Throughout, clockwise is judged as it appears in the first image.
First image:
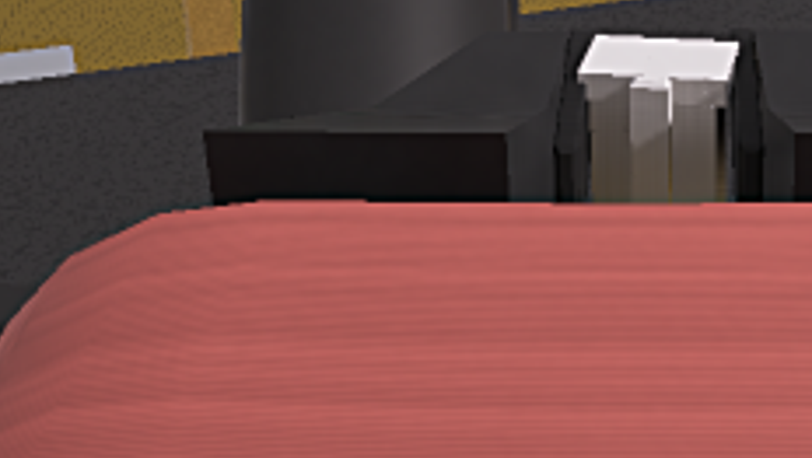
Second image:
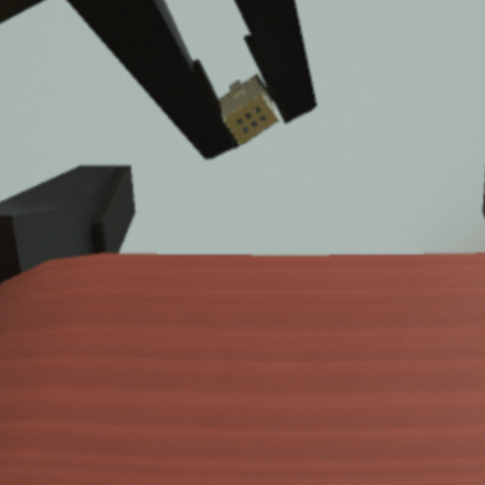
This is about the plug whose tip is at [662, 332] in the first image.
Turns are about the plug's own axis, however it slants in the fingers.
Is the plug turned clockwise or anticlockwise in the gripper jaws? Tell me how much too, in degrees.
Clockwise, 8°
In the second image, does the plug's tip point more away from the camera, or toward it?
Toward
